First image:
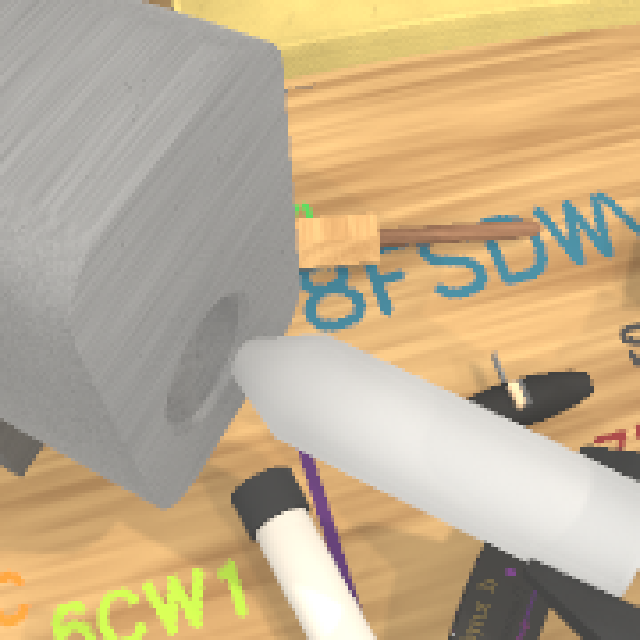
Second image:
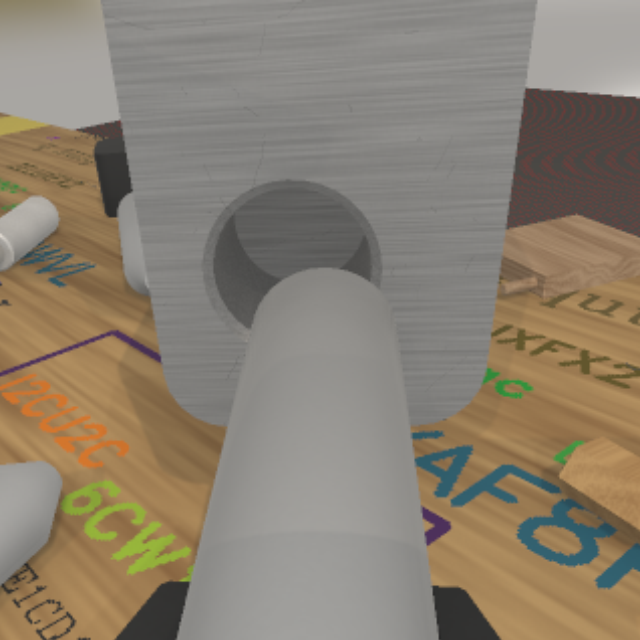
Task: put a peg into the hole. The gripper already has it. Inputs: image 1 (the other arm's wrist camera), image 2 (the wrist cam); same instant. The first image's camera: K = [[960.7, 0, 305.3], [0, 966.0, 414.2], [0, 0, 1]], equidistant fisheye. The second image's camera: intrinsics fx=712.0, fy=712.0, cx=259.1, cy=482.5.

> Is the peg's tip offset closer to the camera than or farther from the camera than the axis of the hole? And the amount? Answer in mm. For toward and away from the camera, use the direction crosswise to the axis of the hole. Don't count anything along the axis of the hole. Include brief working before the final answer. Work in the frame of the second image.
The second image: leading end at (325, 303), hole at (291, 273)
The first image: leading end at (242, 357), hole at (209, 364)
Let g be the gap along the axis, d the offset away from the second image's camera, and s the offset to the right in the second image
s ≈ 6.5 mm
In the second image it looks 4.0 mm out along the axis: 0.36 g + 0.93 d - 0.06 s = 4.0
In the first image it looks 5.5 mm out along the axis: 0.94 g + 0.3 d + 0.16 s = 5.5
Solving: g = 3.7 mm, d = 3.3 mm
=> Farther, 3.3 mm
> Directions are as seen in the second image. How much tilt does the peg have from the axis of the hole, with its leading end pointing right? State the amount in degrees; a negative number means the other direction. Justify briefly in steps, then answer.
Leading end at (325, 303)
50 mm back along its center line: (316, 470)
If it were straight, that would be at (316, 470)
The difference has a component of 0.0 px left
At about 8.29 px/mm, that's 0.0 / 8.29 = 0.0 mm
Its tail end leans asin(0.0 / 50) = 0° that way
=> 0
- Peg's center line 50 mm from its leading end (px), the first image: (461, 463)
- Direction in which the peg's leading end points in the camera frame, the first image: [-0.88, -0.42, 0.23]
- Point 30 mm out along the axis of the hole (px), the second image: (279, 351)
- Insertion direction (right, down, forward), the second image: [0.09, -0.60, 0.79]
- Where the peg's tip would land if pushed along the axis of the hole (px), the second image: (325, 295)
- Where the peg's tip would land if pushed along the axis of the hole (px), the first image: (227, 350)
